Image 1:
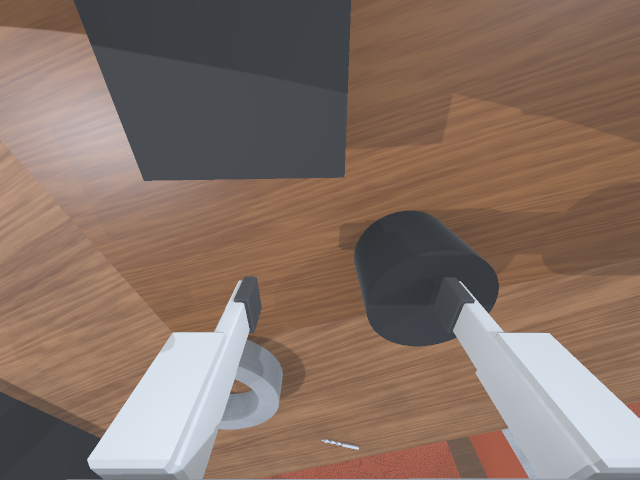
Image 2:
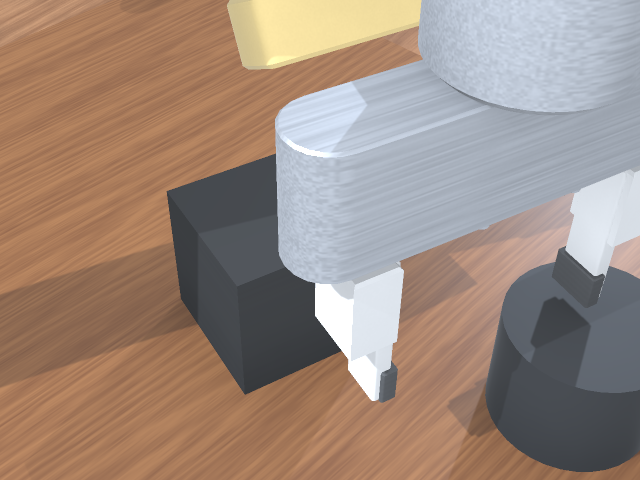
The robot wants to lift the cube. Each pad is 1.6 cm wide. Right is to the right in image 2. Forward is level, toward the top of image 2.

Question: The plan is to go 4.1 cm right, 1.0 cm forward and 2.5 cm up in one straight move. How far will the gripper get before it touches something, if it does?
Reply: All the way
